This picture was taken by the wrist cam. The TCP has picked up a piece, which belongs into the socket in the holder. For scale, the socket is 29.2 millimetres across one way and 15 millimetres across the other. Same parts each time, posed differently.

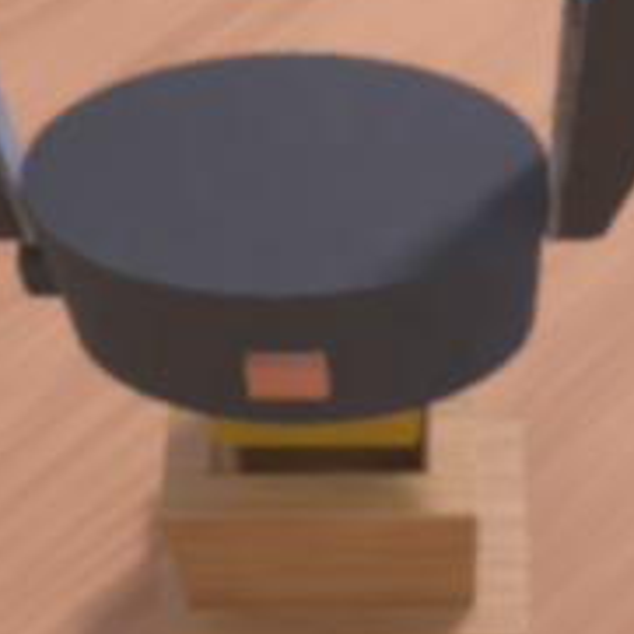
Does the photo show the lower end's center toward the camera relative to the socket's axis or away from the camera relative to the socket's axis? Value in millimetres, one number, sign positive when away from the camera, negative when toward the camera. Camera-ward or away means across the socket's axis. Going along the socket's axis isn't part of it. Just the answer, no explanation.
0.0
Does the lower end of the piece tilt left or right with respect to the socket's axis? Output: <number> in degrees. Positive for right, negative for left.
0
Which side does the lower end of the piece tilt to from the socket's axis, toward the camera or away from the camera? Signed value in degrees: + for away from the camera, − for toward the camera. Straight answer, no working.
0
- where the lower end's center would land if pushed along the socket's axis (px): [321, 427]

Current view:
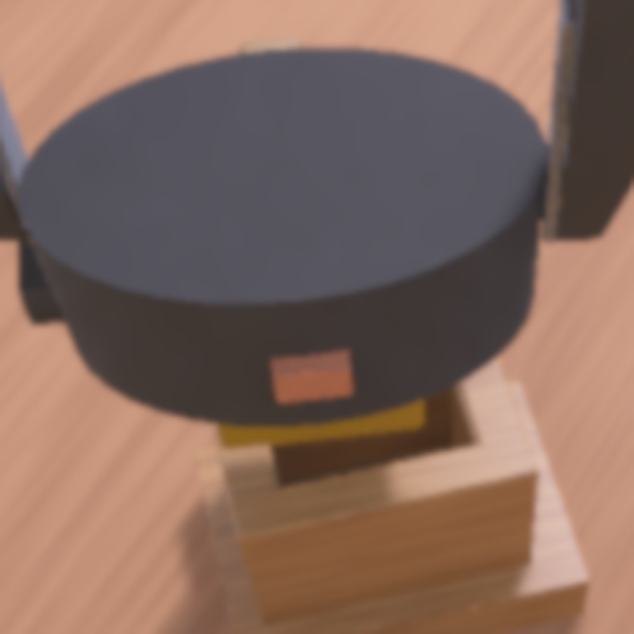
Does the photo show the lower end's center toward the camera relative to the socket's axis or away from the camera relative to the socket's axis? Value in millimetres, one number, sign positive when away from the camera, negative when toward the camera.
-2.9
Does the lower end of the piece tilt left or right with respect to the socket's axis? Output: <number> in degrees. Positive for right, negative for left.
-1
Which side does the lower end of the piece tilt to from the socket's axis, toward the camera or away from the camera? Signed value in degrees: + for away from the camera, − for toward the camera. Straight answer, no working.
+1
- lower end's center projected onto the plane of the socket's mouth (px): [326, 443]

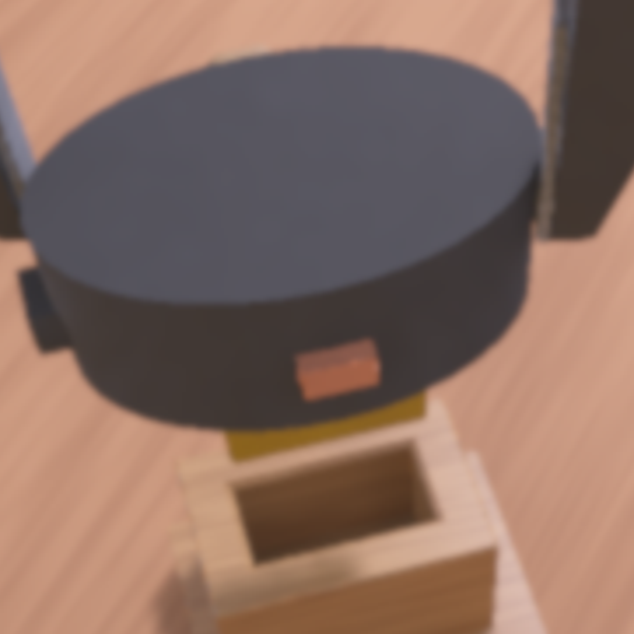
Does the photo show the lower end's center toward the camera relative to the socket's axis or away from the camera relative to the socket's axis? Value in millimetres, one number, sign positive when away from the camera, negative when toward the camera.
+0.2
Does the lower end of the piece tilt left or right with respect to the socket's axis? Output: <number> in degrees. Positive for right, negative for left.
0
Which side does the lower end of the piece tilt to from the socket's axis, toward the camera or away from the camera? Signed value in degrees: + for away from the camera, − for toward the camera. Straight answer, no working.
0
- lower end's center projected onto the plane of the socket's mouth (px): [332, 500]

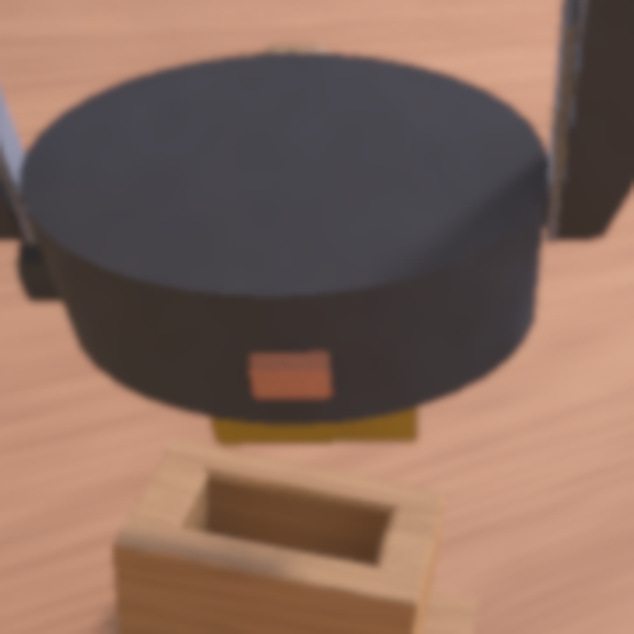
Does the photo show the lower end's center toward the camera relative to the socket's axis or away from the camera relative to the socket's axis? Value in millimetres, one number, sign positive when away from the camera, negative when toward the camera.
-1.4
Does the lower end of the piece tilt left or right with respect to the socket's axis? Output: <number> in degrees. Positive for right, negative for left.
+8
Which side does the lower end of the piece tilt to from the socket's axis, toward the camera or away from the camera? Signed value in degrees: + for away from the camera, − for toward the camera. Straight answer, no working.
+20
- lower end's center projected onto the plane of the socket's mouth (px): [311, 523]

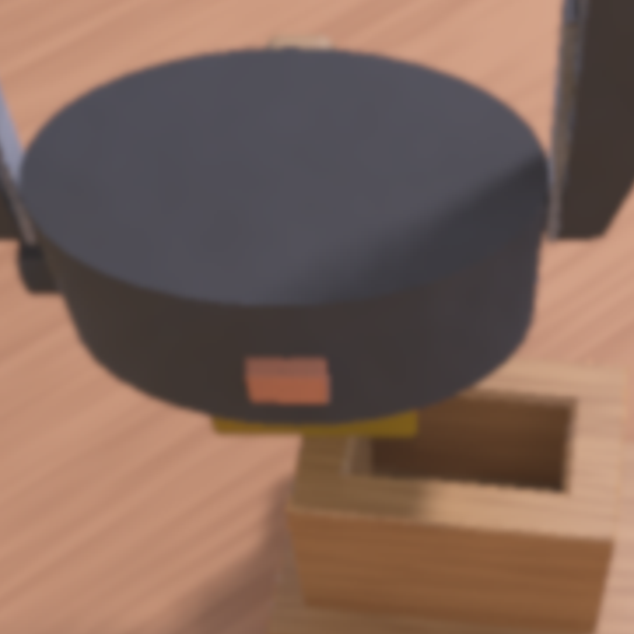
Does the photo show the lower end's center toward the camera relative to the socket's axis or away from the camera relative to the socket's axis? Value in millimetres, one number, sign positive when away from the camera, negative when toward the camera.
+7.4
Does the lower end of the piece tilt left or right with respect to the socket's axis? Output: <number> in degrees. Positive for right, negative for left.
0
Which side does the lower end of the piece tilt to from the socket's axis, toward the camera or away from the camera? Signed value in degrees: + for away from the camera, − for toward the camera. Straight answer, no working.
+3
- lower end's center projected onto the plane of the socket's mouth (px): [318, 400]

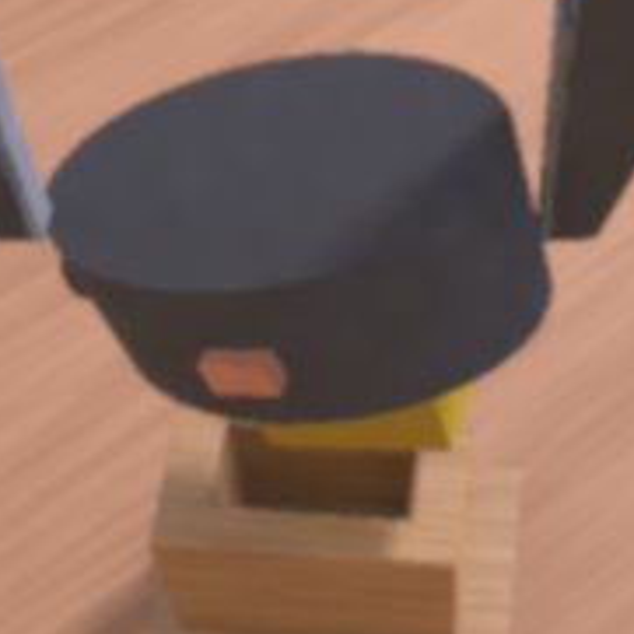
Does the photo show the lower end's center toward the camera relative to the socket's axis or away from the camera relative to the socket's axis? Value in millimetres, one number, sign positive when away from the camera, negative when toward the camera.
-2.0
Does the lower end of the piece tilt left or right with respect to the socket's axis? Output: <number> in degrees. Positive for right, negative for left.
+15
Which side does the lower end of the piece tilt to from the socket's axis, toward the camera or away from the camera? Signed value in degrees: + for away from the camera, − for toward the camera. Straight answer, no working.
-6
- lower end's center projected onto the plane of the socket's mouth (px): [379, 471]

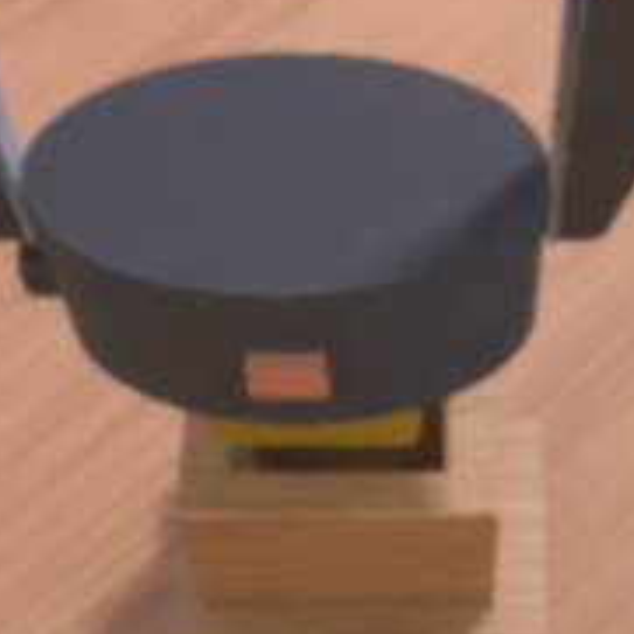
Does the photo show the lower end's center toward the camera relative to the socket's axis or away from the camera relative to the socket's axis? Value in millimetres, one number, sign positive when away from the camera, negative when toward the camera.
+1.6
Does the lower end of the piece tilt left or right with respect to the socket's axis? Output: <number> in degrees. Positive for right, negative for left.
0
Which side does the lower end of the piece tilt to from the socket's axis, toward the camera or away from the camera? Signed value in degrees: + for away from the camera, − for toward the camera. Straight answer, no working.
0
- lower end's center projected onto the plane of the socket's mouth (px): [320, 418]

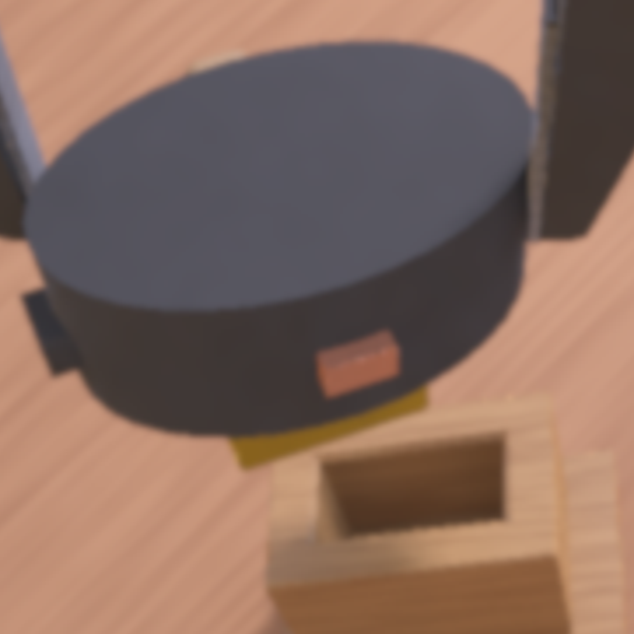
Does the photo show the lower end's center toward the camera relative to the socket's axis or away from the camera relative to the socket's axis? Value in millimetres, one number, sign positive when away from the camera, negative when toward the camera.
+3.0
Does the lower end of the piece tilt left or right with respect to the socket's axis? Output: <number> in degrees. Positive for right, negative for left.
-10
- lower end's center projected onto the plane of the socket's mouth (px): [355, 491]
